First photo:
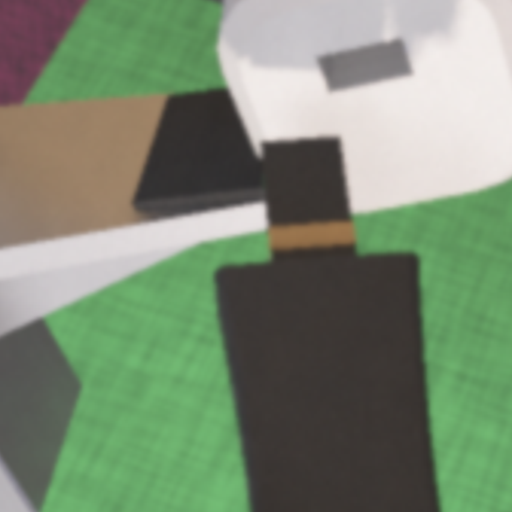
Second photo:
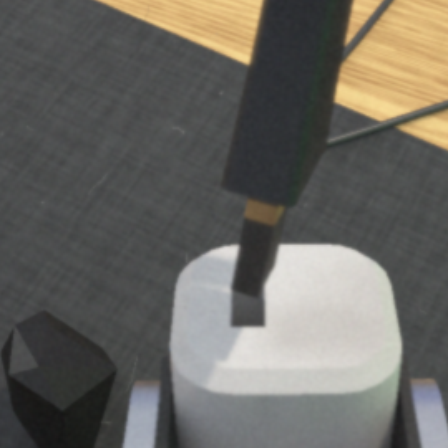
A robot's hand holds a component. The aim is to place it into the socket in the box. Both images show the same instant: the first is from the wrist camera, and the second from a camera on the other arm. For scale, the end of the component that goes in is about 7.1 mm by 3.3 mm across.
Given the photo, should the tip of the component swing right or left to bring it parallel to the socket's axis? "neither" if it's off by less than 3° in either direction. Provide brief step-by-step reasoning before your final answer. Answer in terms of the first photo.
Tip at [300, 149]
30 mm back along its center line: [335, 439]
If it were straight, that would be at [282, 406]
The difference has a component of 54.5 px right
At about 13.08 px/mm, that's 54.5 / 13.08 = 4.2 mm
Its rear end leans asin(4.2 / 30) = 8° that way, so its tip points left
=> right
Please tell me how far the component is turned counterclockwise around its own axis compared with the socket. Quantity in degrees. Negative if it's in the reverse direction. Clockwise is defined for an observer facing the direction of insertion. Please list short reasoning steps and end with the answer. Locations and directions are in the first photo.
Across its tip, its midline runs from [259, 152] to [340, 146]
Matched to the socket, that would run from [261, 160] to [339, 139]
So it's rolled about 17° clockwise
=> -17
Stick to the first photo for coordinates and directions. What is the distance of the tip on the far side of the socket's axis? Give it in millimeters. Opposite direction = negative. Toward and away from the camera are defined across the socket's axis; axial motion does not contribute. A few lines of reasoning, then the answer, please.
The first photo: tip at [300, 149], socket at [365, 66]
The second photo: tip at [252, 279], socket at [248, 304]
Let g be the gap along the axis, d the offset away from the first photo's camera, and s the offset to the right in the first photo
s ≈ -5.3 mm
In the first photo it looks 7.4 mm out along the axis: 0.61 g + 0.79 d + 0.02 s = 7.4
In the second photo it looks 2.9 mm out along the axis: 0.75 g - 0.22 d + 0.62 s = 2.9
Solving: g = 9.0 mm, d = 2.6 mm
=> +2.6
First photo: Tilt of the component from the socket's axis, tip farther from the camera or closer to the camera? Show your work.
If it were straight, the component would be seen about 40° from end-on
It's seen about 48° from end-on
Its rear end leans 48 - 40 = 8° farther from the camera, so its tip points closer to the camera
=> closer
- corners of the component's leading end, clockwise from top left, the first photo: [259, 139], [340, 134], [340, 159], [260, 165]
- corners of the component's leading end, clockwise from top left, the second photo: [247, 259], [274, 268], [258, 299], [230, 291]
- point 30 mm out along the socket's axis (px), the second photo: [245, 94]
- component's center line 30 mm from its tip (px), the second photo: [303, 33]
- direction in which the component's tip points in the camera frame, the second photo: [-0.17, 0.84, 0.51]
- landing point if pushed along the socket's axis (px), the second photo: [253, 337]
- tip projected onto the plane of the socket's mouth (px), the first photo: [304, 85]
